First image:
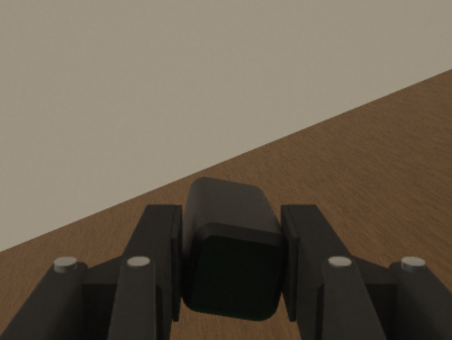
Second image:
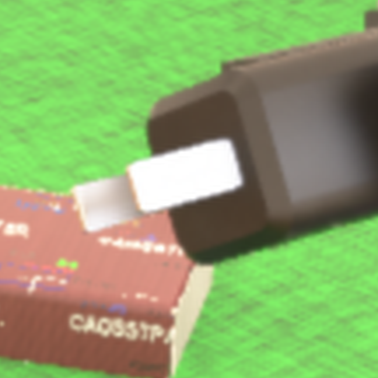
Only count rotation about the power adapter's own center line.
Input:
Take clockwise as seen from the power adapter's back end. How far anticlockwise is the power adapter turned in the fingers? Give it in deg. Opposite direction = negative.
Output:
-11

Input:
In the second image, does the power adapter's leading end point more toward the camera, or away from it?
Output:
Toward
